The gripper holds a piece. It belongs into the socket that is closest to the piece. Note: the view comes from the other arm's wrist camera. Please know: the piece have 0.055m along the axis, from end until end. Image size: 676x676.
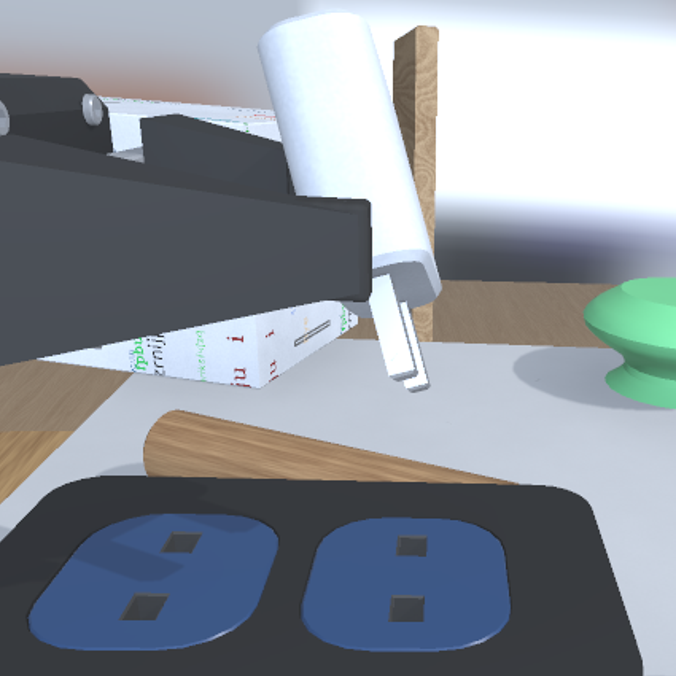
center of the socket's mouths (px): (409, 574)
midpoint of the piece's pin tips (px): (412, 384)
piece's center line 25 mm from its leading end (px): (374, 240)
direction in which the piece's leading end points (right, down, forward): [0.26, 0.97, 0.00]
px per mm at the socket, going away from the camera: 2.8
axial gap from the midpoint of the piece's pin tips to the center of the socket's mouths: 38 mm
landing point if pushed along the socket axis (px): (410, 578)

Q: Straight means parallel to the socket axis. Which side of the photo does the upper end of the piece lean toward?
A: The left.

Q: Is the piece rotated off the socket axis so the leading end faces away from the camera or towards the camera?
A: towards

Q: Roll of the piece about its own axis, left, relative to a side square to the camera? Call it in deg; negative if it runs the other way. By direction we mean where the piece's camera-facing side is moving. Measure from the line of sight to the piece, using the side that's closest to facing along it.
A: 5

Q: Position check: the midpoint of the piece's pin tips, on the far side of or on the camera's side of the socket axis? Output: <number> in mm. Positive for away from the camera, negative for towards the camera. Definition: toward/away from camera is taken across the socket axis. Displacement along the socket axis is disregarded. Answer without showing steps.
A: -1

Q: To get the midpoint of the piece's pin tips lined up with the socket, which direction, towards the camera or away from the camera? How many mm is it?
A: away, 1 mm
